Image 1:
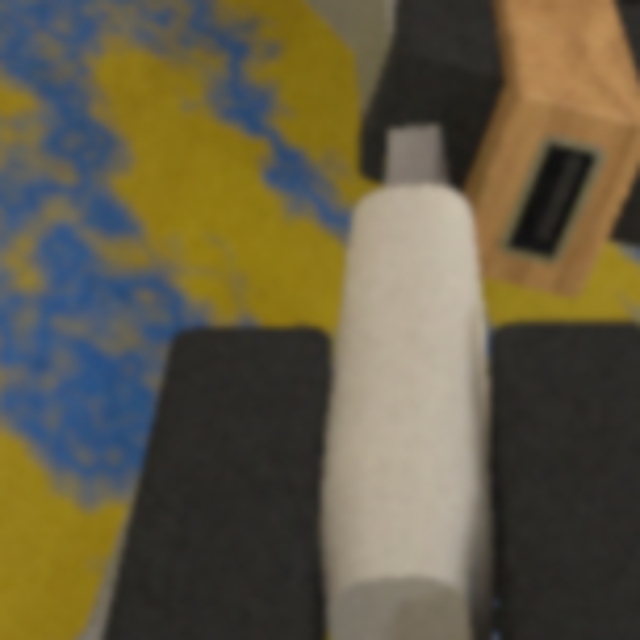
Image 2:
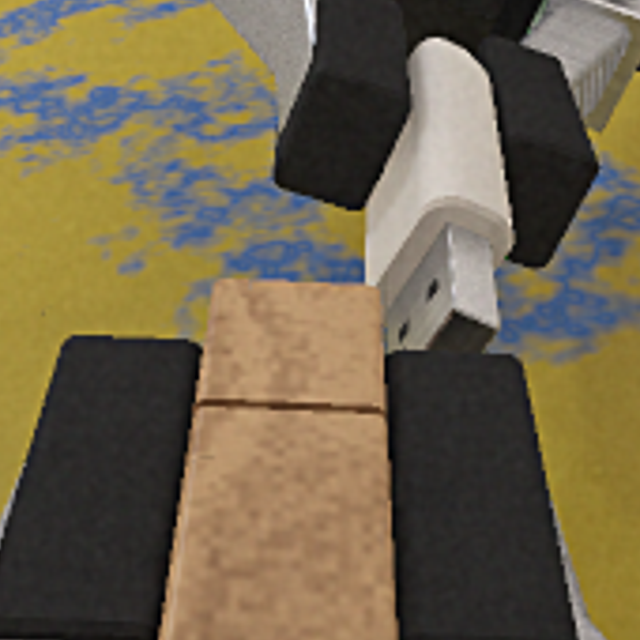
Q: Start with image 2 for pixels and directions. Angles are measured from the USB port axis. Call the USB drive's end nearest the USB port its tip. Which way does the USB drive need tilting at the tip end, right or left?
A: Right

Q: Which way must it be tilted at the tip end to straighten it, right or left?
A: right

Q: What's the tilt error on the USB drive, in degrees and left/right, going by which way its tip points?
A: 2.4° left

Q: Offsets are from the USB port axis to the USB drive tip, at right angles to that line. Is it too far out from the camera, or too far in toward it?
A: Too far out from the camera, 1.2 mm.

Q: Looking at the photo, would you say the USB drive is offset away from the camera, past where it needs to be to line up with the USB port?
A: Yes

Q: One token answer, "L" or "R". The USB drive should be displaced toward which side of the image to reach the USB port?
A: L

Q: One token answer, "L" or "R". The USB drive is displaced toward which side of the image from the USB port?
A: R
